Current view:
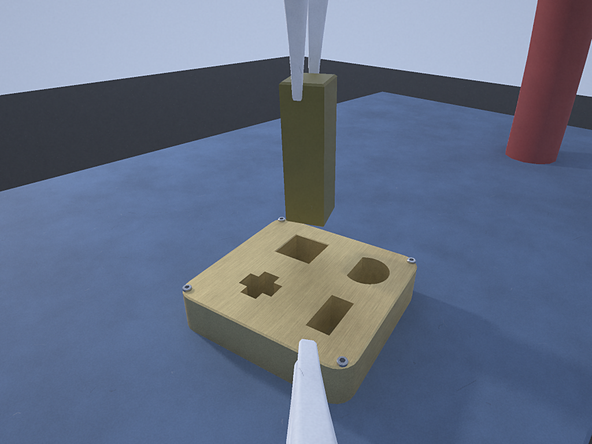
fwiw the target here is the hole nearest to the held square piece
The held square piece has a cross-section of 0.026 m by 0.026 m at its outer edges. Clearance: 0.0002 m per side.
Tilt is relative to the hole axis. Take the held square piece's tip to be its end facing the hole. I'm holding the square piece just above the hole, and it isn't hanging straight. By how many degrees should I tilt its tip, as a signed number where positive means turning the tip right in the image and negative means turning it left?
-2°
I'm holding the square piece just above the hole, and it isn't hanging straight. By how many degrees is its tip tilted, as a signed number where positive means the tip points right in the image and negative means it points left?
2°
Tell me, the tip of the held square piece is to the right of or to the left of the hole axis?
Right
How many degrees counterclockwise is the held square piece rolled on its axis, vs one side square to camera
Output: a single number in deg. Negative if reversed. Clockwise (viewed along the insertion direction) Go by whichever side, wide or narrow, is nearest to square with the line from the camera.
-19
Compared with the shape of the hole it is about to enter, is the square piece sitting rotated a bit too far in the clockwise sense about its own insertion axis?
No
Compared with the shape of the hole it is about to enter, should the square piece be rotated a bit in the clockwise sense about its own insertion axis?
Yes
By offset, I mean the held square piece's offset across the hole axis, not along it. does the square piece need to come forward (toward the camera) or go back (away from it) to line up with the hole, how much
forward, 6.4 mm
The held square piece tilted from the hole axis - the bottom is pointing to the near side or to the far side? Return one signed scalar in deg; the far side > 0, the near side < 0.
2
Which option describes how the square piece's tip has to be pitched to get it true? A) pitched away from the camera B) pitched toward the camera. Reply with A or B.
B
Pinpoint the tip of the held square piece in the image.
(310, 215)
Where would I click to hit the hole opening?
(302, 247)
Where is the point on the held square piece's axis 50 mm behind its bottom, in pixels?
(309, 145)
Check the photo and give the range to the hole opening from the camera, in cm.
28.5 cm
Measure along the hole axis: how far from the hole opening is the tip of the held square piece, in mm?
22.3 mm
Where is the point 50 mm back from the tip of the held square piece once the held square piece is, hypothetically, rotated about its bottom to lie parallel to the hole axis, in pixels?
(312, 144)
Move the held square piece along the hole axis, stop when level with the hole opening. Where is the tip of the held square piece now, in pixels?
(310, 243)
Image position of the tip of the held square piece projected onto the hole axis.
(302, 219)
